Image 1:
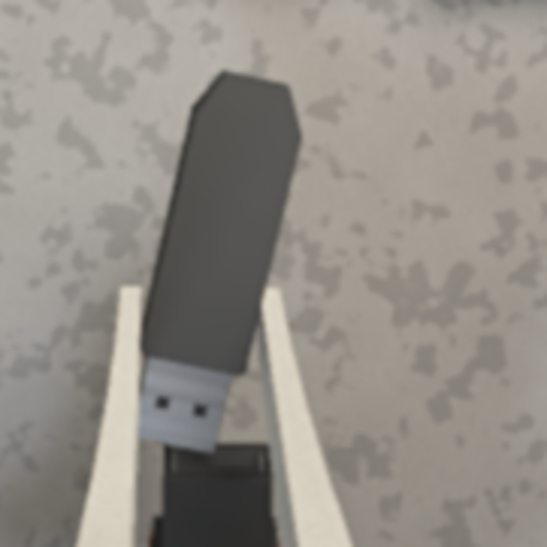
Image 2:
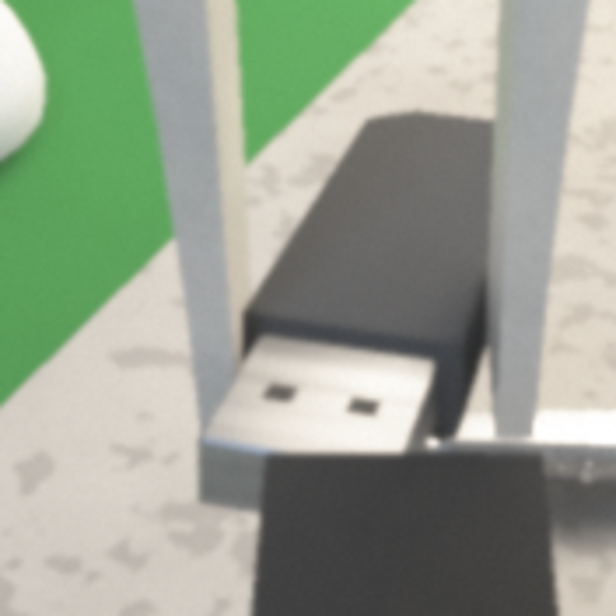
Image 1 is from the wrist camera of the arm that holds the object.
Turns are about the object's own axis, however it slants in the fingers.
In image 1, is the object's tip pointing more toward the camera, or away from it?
away
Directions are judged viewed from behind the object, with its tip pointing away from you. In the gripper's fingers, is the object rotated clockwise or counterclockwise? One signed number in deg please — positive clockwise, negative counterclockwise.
-2
